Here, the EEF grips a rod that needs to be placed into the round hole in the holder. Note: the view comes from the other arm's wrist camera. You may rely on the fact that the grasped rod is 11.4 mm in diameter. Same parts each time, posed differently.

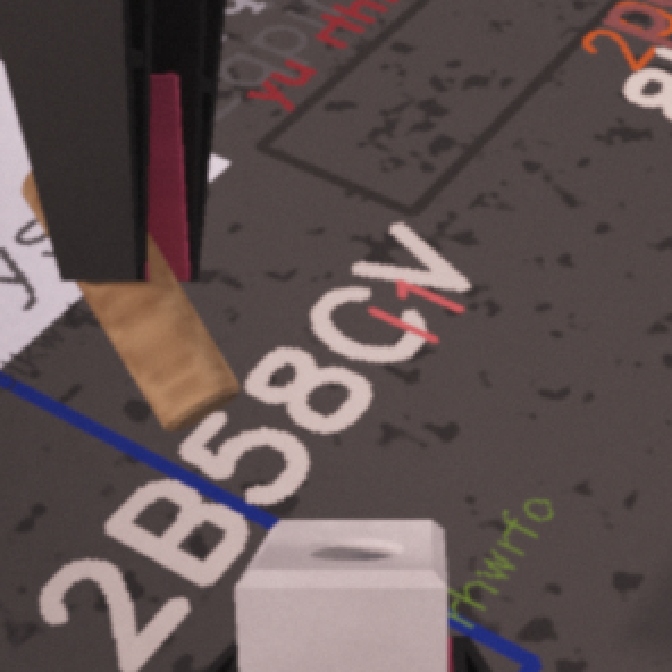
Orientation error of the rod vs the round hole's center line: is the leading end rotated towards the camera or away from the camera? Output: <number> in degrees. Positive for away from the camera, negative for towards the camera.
-13

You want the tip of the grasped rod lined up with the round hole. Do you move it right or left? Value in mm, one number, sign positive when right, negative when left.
18.6
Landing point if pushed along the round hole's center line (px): x=212, y=540

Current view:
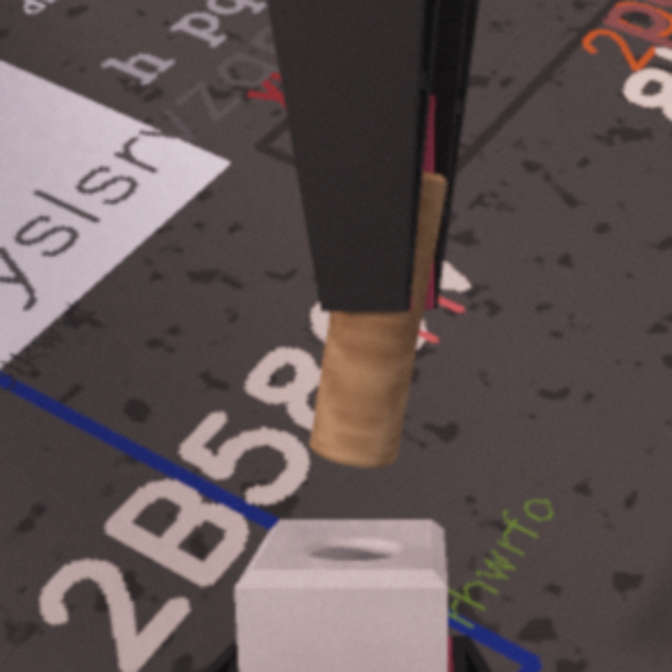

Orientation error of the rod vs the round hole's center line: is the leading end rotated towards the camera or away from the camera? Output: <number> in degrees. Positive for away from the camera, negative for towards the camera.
5

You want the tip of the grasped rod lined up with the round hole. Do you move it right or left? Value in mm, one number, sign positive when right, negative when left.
0.0
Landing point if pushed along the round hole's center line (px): x=354, y=545

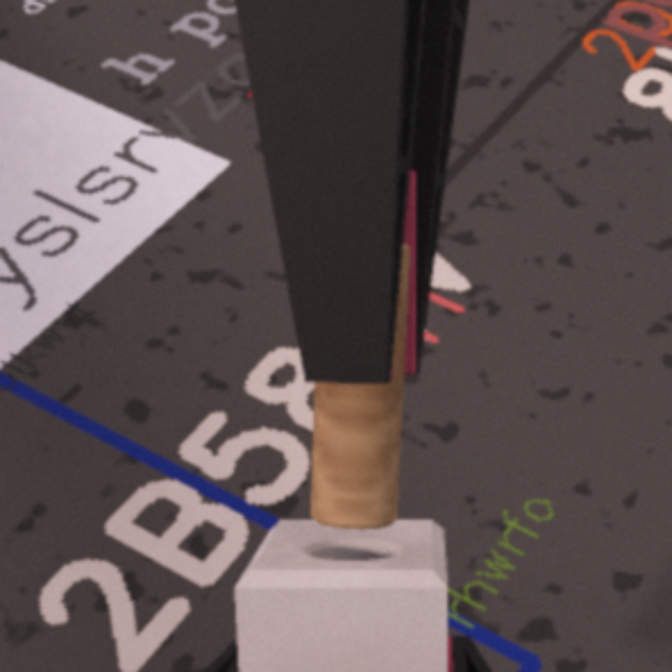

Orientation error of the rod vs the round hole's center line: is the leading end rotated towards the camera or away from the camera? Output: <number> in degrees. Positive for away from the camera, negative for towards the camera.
-1

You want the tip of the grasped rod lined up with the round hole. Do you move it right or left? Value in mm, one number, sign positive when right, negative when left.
-0.1
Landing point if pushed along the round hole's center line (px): x=354, y=544
